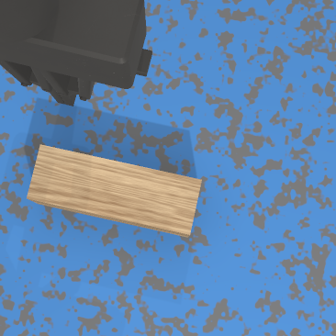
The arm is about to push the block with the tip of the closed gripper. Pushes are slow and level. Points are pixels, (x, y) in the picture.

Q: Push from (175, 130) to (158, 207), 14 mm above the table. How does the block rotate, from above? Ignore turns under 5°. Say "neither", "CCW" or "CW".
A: CW
